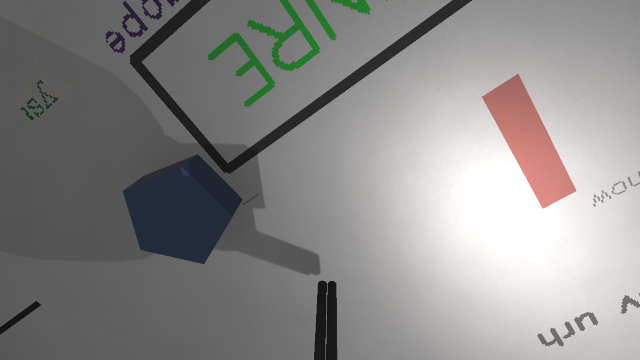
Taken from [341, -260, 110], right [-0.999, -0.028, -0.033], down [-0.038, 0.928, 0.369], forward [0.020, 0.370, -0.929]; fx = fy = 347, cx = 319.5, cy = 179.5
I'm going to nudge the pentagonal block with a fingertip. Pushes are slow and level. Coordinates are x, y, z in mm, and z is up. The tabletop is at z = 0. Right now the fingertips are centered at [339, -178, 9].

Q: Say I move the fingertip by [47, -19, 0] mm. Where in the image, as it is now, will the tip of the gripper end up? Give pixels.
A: [191, 238]

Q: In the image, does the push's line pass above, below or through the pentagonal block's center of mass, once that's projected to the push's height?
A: Below it

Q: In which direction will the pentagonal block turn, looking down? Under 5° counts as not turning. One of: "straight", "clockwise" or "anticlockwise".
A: clockwise
